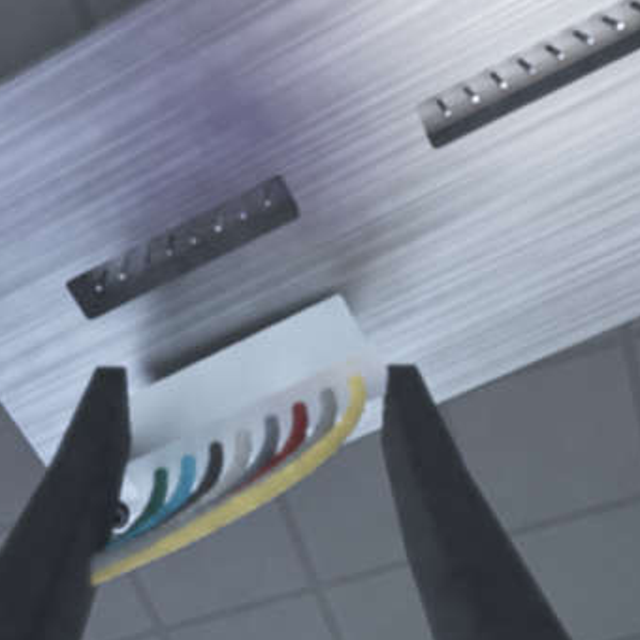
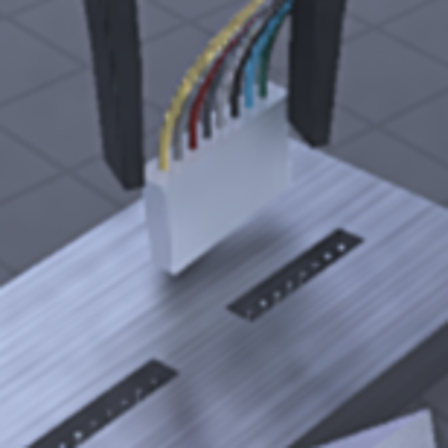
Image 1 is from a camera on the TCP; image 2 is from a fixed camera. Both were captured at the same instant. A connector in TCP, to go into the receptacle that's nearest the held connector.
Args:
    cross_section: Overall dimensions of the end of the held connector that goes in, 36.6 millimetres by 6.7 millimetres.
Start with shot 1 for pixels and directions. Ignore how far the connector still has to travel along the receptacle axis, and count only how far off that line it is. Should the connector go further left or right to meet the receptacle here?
left

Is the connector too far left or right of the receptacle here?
right

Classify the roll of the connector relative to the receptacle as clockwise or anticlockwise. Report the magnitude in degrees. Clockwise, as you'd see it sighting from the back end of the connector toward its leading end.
Clockwise, 2 degrees

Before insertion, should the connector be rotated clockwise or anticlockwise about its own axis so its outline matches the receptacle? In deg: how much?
Anticlockwise, 2 degrees

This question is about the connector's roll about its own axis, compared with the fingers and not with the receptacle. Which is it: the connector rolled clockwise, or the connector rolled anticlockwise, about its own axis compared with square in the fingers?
Anticlockwise

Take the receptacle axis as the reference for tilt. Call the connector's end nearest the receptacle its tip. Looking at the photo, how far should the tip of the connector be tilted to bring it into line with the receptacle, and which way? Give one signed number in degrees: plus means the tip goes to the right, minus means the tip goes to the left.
6°

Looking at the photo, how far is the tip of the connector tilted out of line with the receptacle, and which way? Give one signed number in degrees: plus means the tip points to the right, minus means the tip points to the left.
-6°

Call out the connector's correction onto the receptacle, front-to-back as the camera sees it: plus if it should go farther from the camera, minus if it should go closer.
-15.9 mm

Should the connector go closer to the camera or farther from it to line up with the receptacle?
Closer

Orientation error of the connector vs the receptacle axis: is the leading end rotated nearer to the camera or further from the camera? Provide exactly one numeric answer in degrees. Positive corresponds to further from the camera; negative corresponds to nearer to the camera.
3

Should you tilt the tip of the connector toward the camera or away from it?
toward
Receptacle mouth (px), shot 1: (180,250)
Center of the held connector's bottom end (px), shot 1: (241,362)
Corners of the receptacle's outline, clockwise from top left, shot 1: (63,282), (280,172), (302,216), (88,322)
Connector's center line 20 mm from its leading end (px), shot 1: (255,418)
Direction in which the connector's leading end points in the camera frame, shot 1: [-0.09, -0.45, 0.89]
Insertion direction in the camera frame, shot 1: [0.02, -0.49, 0.87]
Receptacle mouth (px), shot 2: (296,273)
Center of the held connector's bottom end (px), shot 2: (223,223)
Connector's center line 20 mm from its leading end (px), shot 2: (215,144)
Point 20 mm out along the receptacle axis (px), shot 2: (299,189)
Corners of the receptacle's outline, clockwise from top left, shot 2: (223,308), (338,226), (366,240), (251,322)
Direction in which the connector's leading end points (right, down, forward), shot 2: [0.08, 0.72, 0.69]
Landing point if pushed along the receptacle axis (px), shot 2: (222,238)
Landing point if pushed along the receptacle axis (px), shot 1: (241,352)
